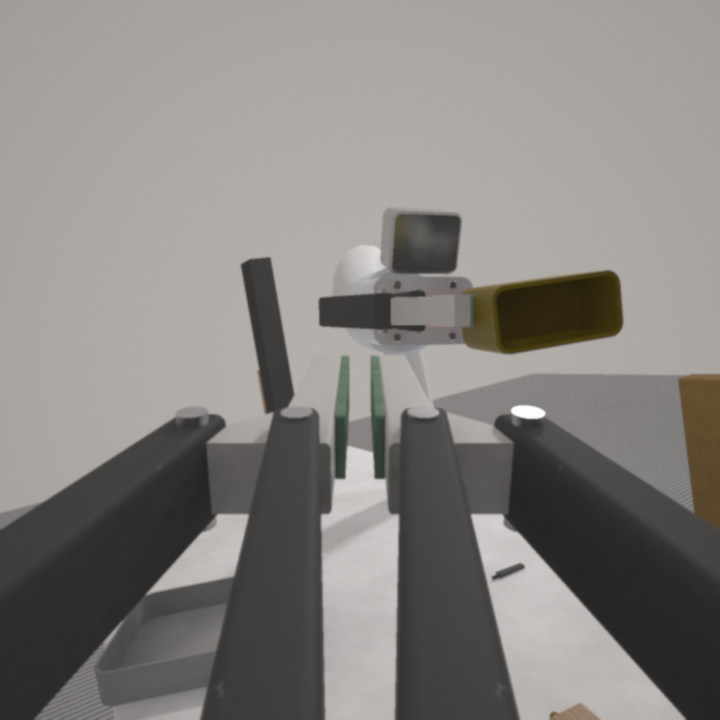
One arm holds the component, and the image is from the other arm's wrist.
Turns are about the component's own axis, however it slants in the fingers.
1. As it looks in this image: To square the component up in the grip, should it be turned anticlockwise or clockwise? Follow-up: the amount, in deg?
clockwise, 8°

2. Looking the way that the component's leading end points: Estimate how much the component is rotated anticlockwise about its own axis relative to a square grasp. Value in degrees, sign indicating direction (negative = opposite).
-8

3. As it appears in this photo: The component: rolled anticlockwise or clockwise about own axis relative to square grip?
anticlockwise

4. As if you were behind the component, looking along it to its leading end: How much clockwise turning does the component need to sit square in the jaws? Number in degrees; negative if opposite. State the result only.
-8
